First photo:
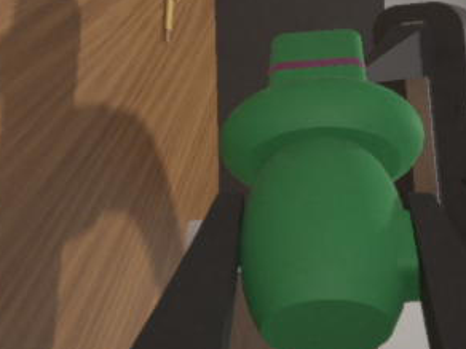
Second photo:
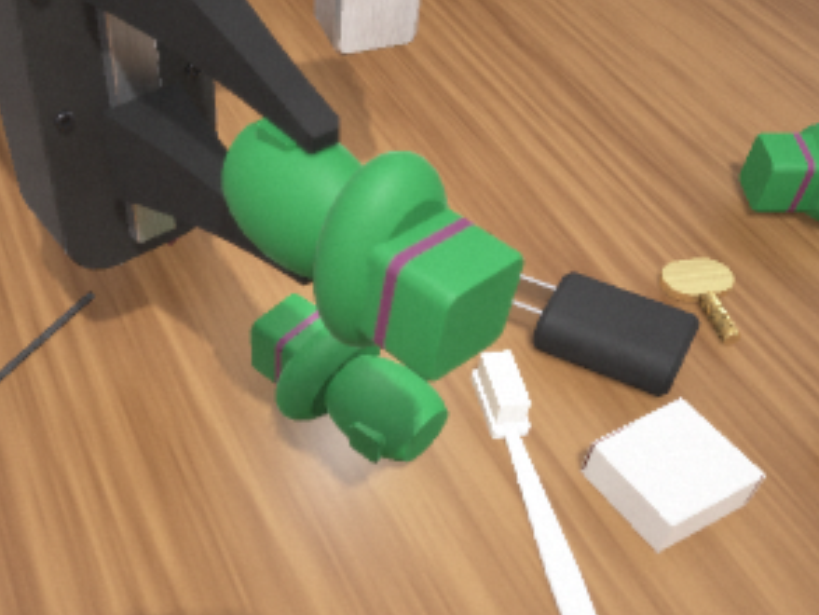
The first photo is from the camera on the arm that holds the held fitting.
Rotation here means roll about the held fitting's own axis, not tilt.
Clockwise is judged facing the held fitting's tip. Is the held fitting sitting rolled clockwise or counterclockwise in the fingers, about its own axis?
clockwise
